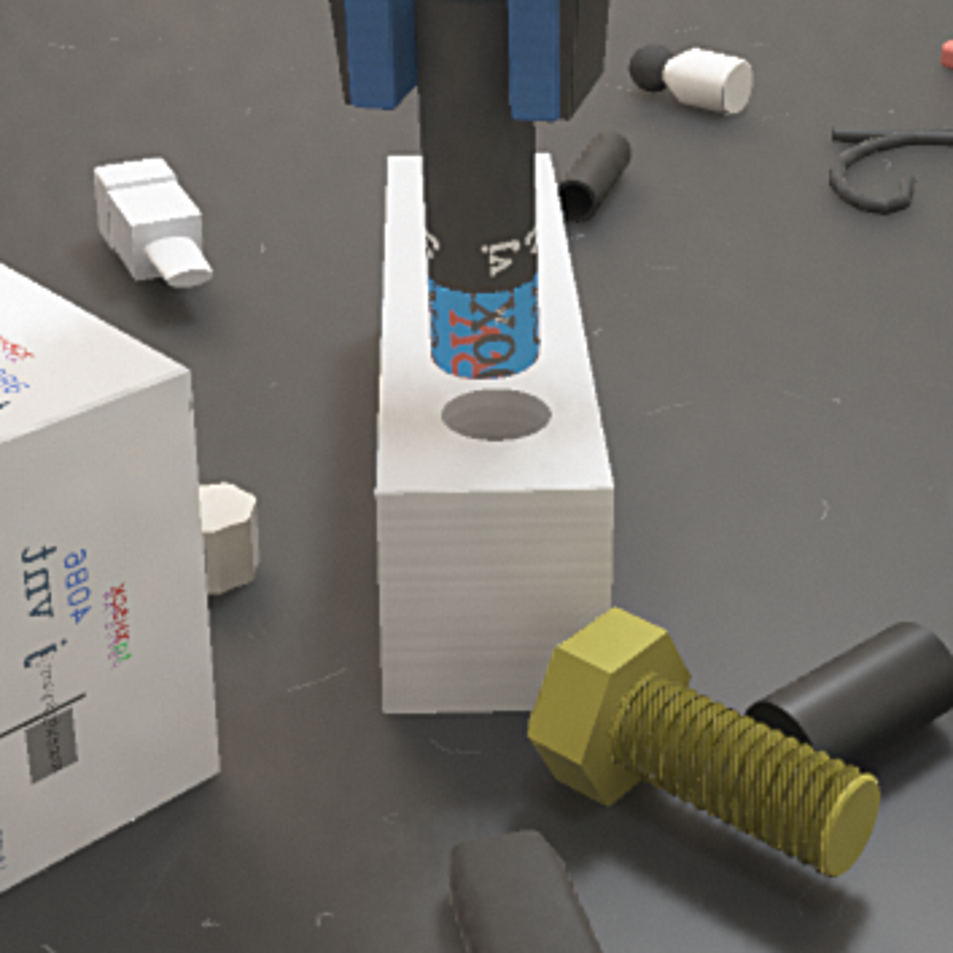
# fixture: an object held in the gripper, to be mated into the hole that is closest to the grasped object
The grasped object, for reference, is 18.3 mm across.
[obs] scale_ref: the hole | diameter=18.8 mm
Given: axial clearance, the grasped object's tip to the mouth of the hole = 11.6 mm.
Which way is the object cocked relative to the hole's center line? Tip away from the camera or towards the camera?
away
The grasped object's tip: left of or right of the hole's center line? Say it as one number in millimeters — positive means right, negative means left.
-1.8
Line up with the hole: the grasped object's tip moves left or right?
right
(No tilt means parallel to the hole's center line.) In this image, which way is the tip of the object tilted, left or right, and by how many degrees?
Right, 2 degrees
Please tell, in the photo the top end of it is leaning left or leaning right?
left
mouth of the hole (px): (496, 414)
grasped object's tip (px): (485, 355)
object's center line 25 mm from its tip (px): (480, 218)
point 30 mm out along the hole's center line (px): (495, 252)
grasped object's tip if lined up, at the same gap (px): (496, 353)
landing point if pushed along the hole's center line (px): (485, 416)
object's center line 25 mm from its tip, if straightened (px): (484, 217)
